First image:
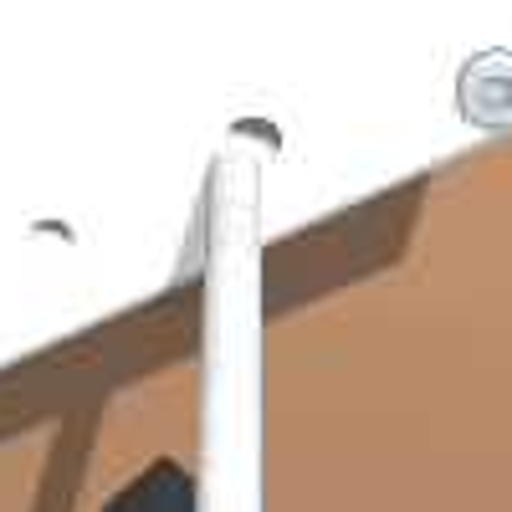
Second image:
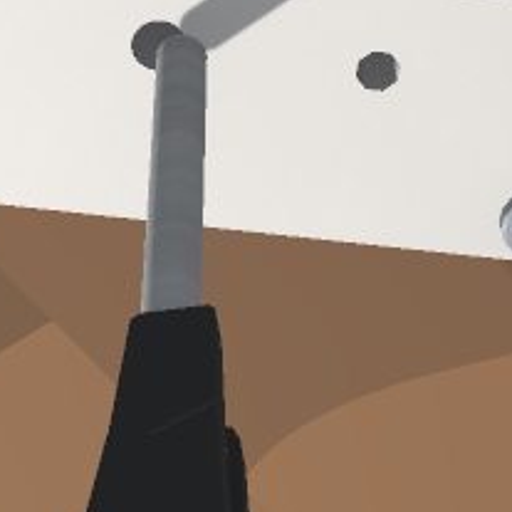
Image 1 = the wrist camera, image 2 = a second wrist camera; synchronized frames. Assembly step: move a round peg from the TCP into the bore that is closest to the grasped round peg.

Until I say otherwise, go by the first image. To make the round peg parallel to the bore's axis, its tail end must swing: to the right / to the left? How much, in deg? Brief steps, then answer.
Leading end at (234, 170)
30 mm back along its center line: (230, 378)
If it were straight, that would be at (224, 390)
The difference has a component of 5.5 px to the right
At about 14.42 px/mm, that's 5.5 / 14.42 = 0.4 mm
Its tail end leans asin(0.4 / 30) = 1° that way, so its leading end points to the left
So: Left, 1°
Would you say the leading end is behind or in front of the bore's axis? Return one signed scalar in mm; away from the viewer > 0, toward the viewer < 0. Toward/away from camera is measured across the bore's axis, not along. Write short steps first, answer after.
The first image: leading end at (234, 170), bore at (253, 141)
The second image: leading end at (181, 57), bore at (159, 45)
Let g be the gap along the axis, d the offset away from the first image's camera, and s the offset to the right in the first image
s ≈ -1.4 mm
In the first image it looks 2.4 mm out along the axis: 0.49 g + 0.87 d + 0.01 s = 2.4
In the second image it looks 1.0 mm out along the axis: 0.46 g - 0.69 d - 0.56 s = 1.0
Solving: g = 2.5 mm, d = 1.4 mm
So: 1.4
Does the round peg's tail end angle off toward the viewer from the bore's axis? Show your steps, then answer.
Leading end at (234, 170)
30 mm back along its center line: (230, 378)
If it were straight, that would be at (224, 390)
The difference has a component of 12.1 px toward the viewer
At about 11.81 px/mm, that's 12.1 / 11.81 = 1.0 mm
Its tail end leans asin(1.0 / 30) = 2° that way, so its leading end points away from the viewer
So: Yes
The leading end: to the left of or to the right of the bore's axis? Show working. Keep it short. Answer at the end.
Leading end at (234, 170), bore at (253, 141)
Gap along the axis ≈ 2.4 mm
Pushed straight in, it lands at (235, 155)
Its miss has a component of 17.2 px to the left
Scale that way ≈ 12.55 px/mm
Offset = 17.2 / 12.55 = 1.4 mm
So: Left
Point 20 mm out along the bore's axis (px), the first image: (248, 277)
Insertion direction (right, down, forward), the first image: [0.01, -0.62, 0.78]
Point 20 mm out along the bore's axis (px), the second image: (159, 164)
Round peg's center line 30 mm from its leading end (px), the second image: (173, 254)
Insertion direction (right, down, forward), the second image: [-0.03, -0.58, 0.81]
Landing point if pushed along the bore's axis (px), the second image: (181, 43)
